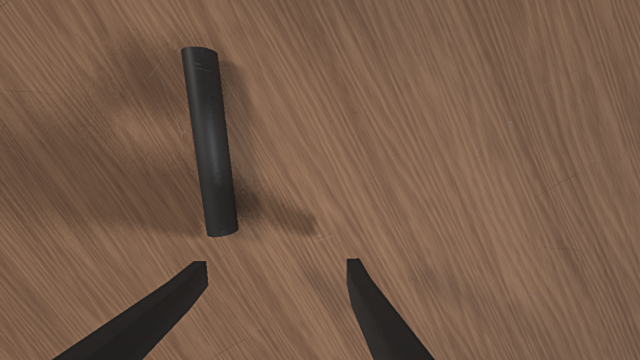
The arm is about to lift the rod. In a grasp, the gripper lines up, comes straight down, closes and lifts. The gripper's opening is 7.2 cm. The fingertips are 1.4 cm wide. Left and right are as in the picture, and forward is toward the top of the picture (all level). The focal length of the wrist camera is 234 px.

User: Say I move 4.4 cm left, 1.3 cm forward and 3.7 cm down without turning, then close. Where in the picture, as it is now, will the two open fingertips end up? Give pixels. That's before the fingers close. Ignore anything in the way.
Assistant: (164, 225) and (273, 223)

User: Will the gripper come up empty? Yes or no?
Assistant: No

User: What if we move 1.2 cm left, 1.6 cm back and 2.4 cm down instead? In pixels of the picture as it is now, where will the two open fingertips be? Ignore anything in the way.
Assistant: (208, 275) and (322, 273)
